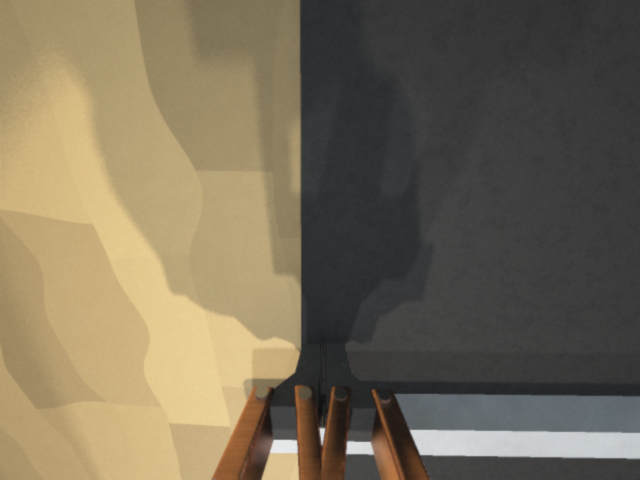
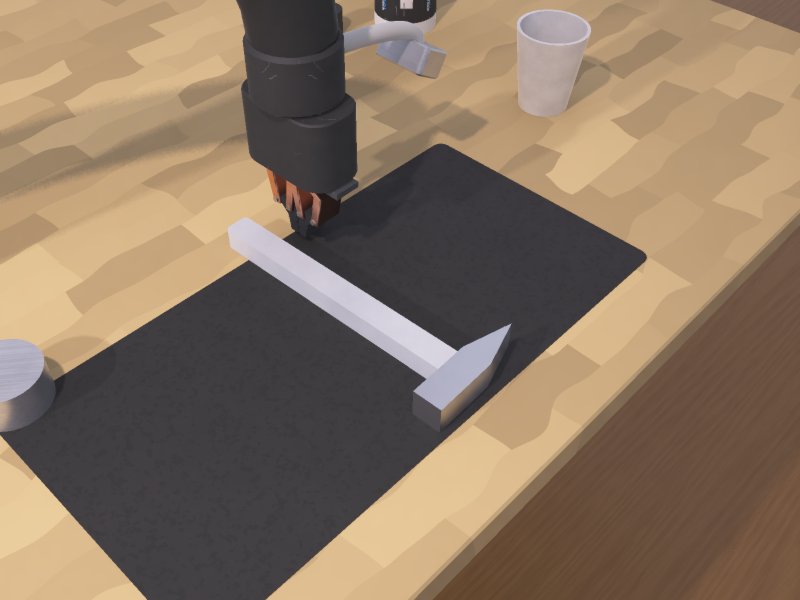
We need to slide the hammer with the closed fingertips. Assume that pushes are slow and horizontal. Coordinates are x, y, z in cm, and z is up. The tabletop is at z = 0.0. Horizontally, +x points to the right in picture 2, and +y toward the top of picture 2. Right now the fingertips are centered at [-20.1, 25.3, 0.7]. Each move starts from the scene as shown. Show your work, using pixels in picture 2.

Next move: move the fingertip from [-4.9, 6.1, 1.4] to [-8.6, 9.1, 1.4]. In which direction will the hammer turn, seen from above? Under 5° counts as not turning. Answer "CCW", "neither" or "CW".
Center of mass: [442, 367]
Path: [518, 413] to [460, 376]
The line of the push goes through the center of mass.
That leaves almost no lever to turn it.
Answer: neither

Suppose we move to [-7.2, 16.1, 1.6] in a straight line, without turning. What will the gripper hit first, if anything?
Path of the gripper's tip: [308, 226] to [474, 301]
Height above the table: 0.7 cm to 1.6 cm
Nothing is in the way.
Answer: Nothing

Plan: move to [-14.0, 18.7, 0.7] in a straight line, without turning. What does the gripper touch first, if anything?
Path of the gripper's tip: [308, 226] to [382, 283]
Height above the table: 0.7 cm to 0.7 cm
Nothing is in the way.
Answer: Nothing
